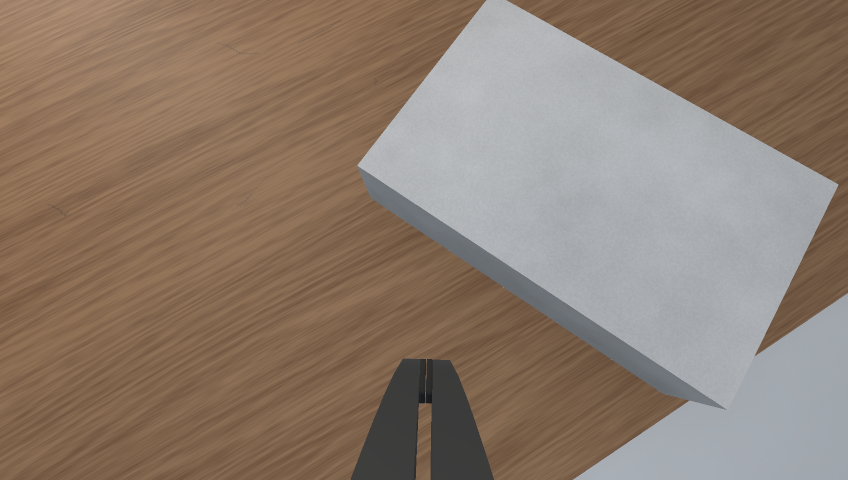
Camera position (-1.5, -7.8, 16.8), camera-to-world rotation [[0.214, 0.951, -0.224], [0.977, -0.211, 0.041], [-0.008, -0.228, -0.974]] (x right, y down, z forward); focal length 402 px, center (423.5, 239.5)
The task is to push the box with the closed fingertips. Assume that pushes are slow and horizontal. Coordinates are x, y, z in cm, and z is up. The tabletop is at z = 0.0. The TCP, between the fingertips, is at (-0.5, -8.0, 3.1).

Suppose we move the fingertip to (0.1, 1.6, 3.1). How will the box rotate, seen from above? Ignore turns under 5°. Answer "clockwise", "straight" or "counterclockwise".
counterclockwise
